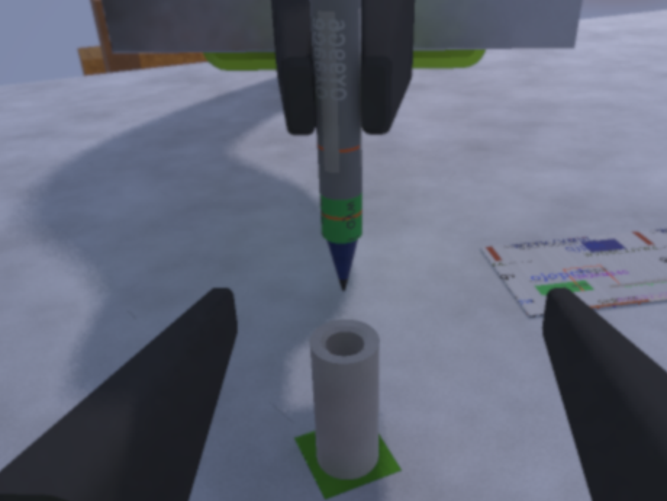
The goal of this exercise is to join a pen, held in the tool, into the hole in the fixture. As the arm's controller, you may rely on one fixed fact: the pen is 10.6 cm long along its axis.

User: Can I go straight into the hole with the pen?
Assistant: Yes. It's lined up and straight, so slide it straight in.
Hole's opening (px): (344, 340)
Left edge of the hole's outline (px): (325, 341)
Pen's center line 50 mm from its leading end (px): (336, 43)
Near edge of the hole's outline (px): (345, 353)
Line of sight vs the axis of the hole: 51°
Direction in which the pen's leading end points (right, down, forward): [0.01, 0.85, 0.53]
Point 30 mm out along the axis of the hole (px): (341, 221)
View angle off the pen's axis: 56°
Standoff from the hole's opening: 13.6 mm
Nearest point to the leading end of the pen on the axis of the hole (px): (343, 289)
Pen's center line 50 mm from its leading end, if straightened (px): (337, 43)
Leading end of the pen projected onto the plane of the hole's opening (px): (345, 340)
